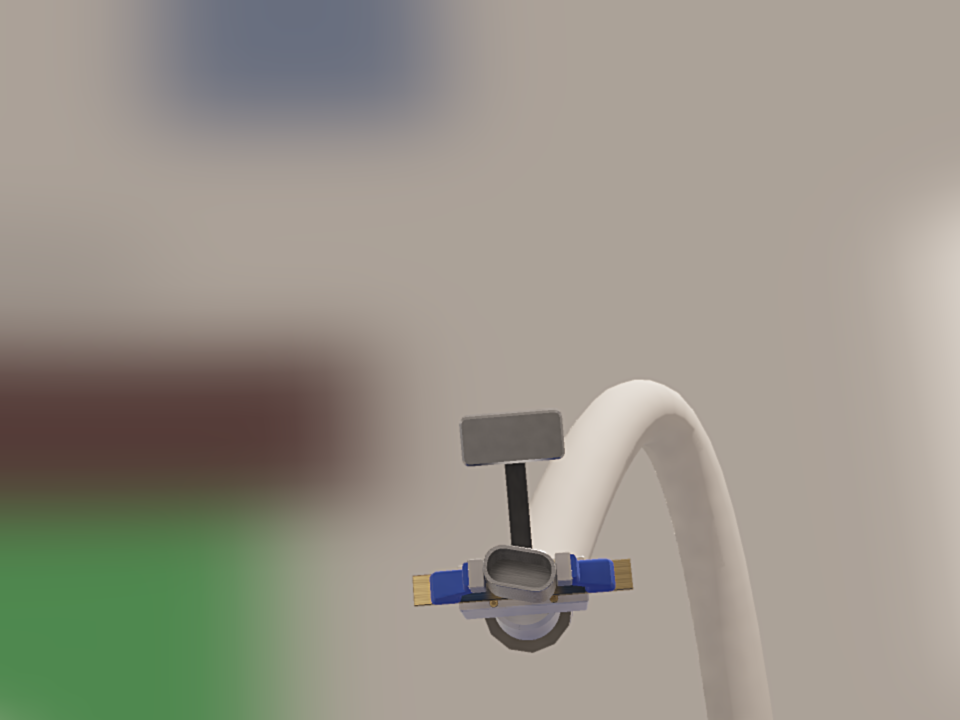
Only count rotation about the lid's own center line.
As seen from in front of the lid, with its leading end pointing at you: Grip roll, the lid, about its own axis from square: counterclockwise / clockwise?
clockwise

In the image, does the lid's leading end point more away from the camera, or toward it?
toward

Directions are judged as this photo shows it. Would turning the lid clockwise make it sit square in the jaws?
no
